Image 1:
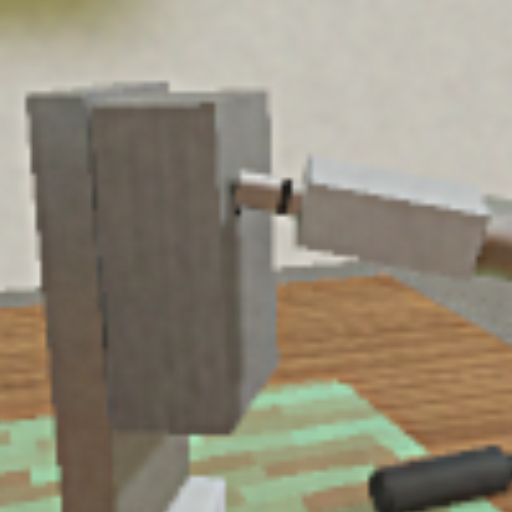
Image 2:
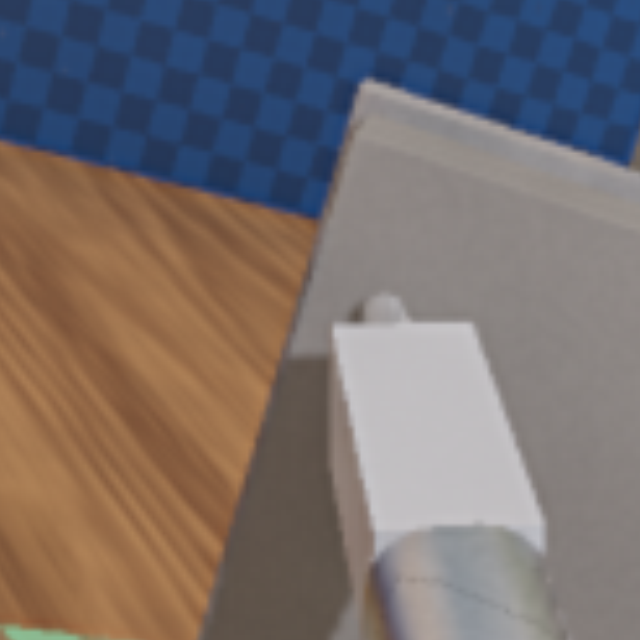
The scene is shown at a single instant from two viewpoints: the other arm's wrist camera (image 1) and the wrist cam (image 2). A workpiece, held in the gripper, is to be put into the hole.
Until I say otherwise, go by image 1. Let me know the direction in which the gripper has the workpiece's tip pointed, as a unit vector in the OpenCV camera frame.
[-0.97, -0.17, -0.18]

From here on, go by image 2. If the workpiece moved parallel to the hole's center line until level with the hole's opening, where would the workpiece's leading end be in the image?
(383,324)

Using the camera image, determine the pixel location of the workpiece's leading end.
(382,327)

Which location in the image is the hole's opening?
(429,365)

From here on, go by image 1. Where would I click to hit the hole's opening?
(237,196)

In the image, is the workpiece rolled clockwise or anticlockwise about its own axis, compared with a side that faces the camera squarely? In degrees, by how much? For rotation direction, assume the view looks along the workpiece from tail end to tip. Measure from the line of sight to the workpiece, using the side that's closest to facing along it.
Hard to tell from this view: somewhere between 11.0 degrees clockwise and 51.0 degrees anticlockwise. A closer look or another angle would help.

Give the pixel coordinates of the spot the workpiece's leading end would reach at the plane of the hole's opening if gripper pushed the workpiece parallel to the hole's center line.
(229,187)

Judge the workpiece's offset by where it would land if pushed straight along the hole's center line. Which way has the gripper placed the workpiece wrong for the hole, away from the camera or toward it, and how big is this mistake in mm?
Toward the camera, 4.2 mm.

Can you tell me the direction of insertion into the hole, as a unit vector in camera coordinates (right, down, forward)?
[-0.99, -0.02, 0.13]

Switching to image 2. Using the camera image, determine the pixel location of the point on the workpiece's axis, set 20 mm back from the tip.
(421,475)

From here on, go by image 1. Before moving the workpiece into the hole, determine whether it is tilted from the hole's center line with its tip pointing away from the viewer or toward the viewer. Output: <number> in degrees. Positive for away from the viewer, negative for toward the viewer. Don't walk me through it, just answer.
-17.3

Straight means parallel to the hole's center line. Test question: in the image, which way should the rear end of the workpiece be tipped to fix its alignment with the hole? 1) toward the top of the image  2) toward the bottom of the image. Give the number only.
1

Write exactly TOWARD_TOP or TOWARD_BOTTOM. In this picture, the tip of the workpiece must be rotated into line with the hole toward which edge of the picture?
TOWARD_BOTTOM

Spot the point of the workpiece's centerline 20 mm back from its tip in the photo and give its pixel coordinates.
(376,214)

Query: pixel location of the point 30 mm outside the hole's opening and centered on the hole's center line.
(449,197)

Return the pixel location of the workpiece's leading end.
(236,187)

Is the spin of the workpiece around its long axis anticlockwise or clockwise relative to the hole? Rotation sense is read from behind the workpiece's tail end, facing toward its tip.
Anticlockwise

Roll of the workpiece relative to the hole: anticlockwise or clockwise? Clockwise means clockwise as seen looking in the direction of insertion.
Anticlockwise
